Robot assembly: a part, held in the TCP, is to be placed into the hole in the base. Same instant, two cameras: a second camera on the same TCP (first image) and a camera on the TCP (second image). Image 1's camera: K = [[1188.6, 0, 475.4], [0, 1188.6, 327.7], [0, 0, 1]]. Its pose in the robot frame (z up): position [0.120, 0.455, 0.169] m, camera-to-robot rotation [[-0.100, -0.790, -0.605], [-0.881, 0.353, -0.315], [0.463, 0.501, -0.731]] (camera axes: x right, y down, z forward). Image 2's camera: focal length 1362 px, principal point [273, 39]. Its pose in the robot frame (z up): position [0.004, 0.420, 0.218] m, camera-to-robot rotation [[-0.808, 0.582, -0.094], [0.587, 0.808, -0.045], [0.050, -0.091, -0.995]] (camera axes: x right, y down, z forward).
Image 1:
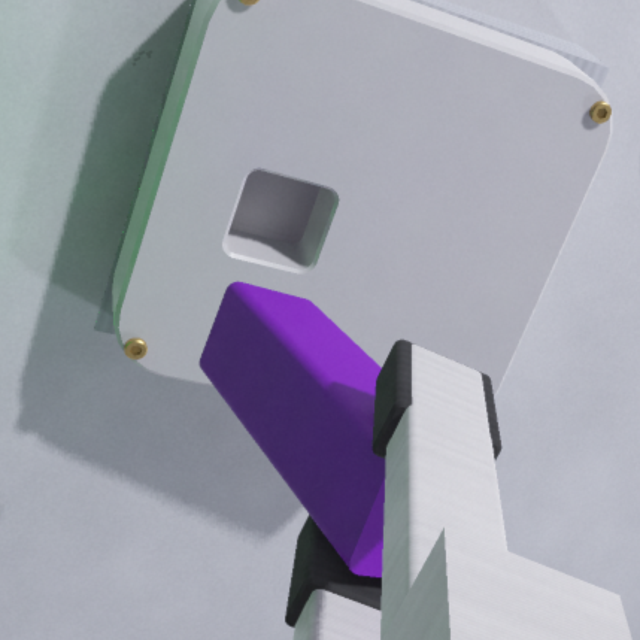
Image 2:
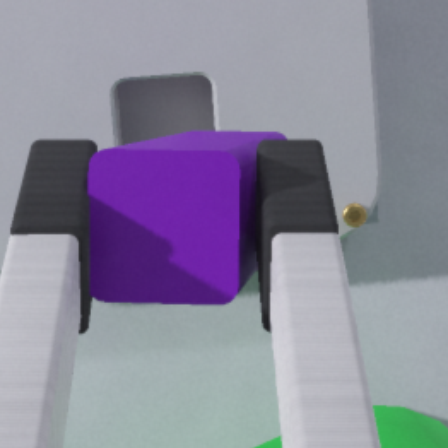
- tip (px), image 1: [257, 335]
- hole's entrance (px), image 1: [281, 222]
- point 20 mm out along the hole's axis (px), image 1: [297, 268]
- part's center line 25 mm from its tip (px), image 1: [312, 396]
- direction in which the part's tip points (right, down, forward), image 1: [-0.48, -0.36, 0.80]
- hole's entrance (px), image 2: [166, 127]
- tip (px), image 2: [234, 184]
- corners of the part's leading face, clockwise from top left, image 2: [182, 130], [289, 132], [287, 240], [180, 237]
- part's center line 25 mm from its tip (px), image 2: [212, 197]
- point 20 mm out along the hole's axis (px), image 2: [164, 150]
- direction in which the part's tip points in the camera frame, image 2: [0.09, 0.04, 0.99]
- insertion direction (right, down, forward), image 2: [-0.07, -0.13, 0.99]
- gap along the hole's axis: 28 mm
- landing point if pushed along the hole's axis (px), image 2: [228, 148]
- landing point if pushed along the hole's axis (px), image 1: [239, 266]
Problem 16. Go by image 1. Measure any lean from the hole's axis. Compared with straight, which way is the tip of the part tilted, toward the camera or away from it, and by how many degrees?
Away from the camera, 2°
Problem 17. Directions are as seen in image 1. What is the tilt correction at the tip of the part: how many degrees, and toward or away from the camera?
2° toward the camera
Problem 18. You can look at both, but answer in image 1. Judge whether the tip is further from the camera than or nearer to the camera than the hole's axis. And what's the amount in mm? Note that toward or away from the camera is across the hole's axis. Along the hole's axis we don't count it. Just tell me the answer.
6 mm further
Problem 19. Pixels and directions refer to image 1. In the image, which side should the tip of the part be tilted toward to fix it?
Right
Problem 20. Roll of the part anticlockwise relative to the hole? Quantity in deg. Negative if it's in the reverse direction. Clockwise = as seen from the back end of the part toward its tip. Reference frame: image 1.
-5
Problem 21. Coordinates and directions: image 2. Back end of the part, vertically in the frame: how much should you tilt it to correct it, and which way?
9°, down
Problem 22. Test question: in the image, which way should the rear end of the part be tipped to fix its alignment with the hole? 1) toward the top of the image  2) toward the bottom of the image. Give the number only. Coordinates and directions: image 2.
2
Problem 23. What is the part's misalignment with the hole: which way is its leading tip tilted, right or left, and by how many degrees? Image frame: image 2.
Right, 9 degrees
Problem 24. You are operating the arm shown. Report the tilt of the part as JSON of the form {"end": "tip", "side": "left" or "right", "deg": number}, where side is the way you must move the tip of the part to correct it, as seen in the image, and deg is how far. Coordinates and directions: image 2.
{"end": "tip", "side": "left", "deg": 9}
